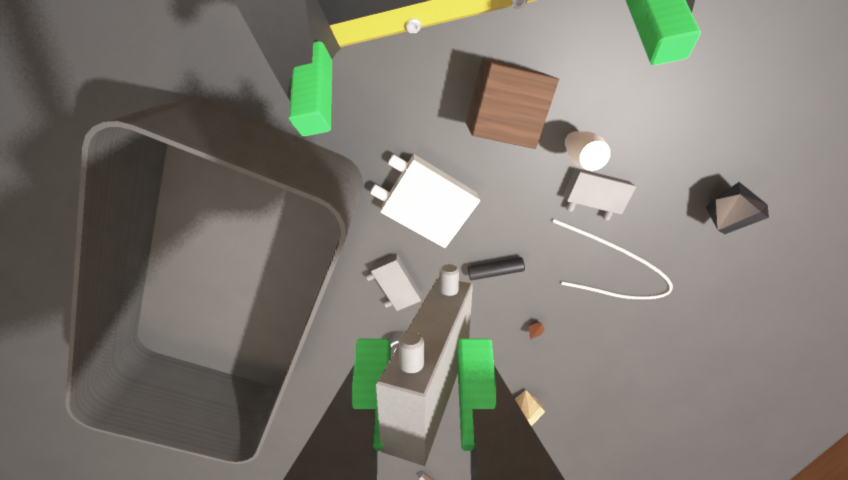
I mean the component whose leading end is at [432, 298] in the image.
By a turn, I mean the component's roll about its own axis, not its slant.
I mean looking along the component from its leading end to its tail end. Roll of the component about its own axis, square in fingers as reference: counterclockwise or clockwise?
clockwise

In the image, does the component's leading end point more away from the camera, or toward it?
toward

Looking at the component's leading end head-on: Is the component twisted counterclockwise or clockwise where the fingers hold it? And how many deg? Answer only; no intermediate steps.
clockwise, 19°

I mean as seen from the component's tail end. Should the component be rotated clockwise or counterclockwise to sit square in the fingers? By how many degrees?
clockwise, 19°
